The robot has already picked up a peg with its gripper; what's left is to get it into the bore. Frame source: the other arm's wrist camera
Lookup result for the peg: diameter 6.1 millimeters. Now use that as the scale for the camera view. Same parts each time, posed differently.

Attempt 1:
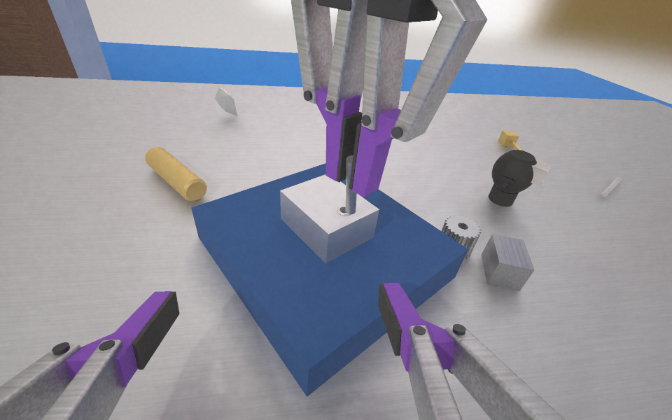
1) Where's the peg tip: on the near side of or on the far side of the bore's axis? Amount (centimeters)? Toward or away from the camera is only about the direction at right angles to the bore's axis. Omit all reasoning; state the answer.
0.7 cm to the near side

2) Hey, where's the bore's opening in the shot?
(344, 209)

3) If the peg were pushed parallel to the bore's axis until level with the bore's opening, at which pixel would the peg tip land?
(349, 217)

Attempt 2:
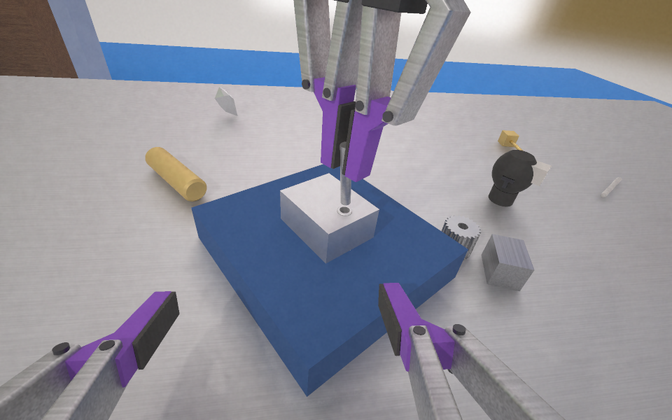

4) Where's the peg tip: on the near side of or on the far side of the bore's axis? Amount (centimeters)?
0.0 cm

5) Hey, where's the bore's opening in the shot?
(344, 209)

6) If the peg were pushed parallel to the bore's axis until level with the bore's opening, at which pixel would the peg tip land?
(344, 210)

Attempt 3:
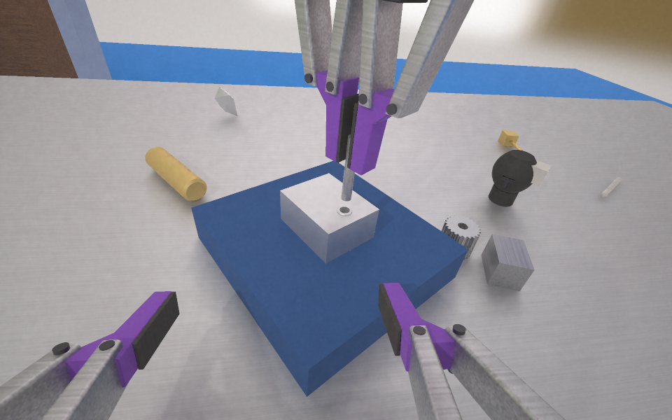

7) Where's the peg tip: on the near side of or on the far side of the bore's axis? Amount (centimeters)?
0.0 cm

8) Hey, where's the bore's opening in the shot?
(344, 209)

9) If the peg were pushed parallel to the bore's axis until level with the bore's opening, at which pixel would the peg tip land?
(344, 209)
